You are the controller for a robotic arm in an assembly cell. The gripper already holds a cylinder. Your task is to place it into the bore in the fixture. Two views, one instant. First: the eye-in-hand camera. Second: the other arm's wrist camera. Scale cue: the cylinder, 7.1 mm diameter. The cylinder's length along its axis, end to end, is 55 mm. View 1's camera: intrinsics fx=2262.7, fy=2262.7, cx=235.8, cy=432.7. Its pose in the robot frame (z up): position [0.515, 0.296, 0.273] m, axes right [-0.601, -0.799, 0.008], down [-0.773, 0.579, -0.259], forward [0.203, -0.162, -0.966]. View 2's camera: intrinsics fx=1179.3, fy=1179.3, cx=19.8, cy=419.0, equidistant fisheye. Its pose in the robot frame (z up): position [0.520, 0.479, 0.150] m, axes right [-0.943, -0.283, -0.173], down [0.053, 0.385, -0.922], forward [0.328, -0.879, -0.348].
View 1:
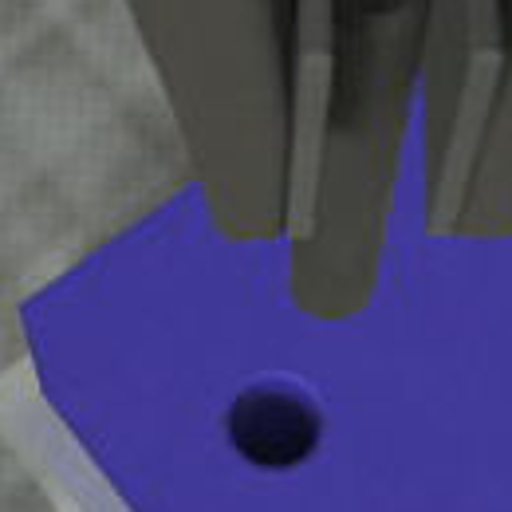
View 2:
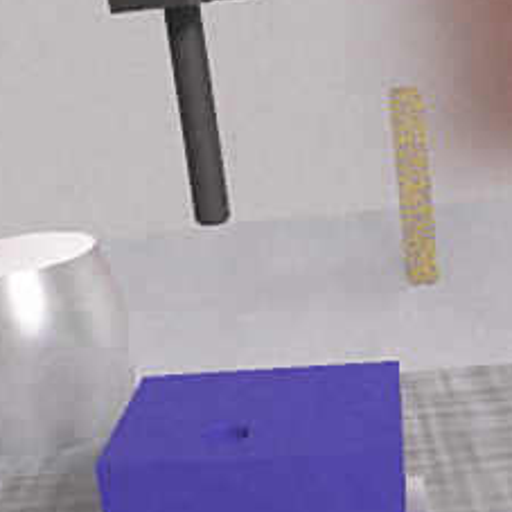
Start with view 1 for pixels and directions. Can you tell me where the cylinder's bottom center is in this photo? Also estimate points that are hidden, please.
[329, 282]
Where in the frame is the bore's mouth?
[274, 420]
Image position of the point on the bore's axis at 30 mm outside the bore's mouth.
[283, 328]
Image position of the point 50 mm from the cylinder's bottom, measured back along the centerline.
[369, 10]
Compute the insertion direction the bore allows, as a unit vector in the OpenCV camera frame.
[-0.01, 0.26, 0.97]
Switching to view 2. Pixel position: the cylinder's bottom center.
[213, 222]
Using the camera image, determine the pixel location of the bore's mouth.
[225, 432]
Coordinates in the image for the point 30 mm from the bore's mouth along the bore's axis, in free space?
[208, 294]
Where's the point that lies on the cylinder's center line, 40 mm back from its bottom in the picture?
[183, 22]
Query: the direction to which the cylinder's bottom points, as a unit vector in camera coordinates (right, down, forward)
[0.17, 0.92, 0.35]
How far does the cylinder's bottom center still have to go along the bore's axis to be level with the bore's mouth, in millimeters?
44 mm
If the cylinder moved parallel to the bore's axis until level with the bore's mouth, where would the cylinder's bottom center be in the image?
[238, 427]
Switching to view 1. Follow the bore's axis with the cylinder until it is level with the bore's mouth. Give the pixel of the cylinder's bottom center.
[308, 425]
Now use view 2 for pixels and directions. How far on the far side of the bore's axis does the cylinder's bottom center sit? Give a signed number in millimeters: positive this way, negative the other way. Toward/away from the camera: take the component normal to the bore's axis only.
2
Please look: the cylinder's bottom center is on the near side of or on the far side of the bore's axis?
Far side
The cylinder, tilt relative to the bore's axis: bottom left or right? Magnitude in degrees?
0.0°
